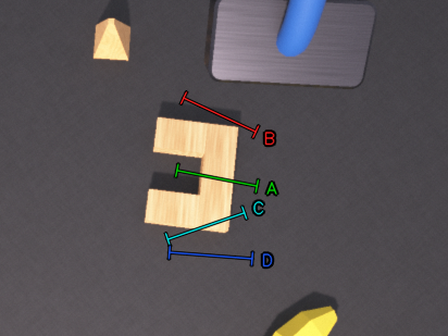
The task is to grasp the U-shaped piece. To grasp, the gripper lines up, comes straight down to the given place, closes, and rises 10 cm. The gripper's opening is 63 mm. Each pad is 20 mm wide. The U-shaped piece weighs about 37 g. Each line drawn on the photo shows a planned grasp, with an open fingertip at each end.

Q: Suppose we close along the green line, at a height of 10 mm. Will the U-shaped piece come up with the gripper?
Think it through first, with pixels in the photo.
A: Open fingertips: (177, 170) and (257, 186)
Way in: clear.
The fingers overlap it by 6 mm from their tips.
Width at the pads: 24 mm
Once gripped, the pads press on it head-on.
Weight: about 37 g
Center of mass: (196, 175), 16 mm horizontally from the middle of where it's gripped
The pads can hold that.
Answer: Yes
